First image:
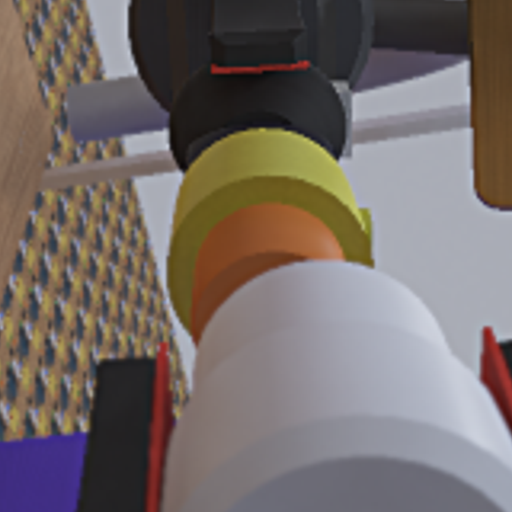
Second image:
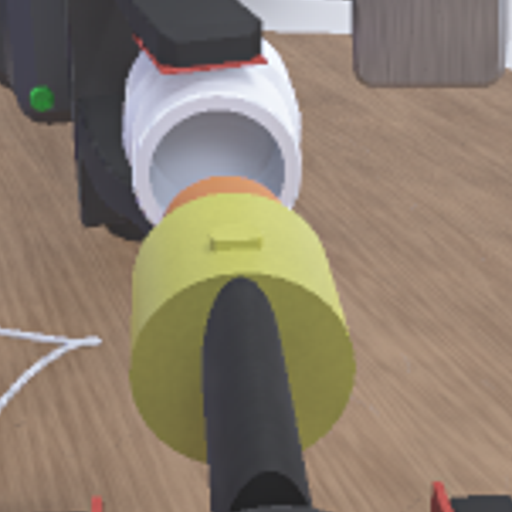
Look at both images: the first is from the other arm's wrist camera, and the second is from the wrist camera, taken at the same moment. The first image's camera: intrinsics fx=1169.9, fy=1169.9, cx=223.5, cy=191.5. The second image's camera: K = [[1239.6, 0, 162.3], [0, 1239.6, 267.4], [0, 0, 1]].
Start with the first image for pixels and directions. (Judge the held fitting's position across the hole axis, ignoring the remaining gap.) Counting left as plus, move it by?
-3.5 mm
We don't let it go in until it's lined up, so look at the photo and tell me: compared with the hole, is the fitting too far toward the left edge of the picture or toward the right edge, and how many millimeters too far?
Toward the left edge, 3.5 mm
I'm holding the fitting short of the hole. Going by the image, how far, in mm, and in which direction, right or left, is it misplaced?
3.5 mm, left
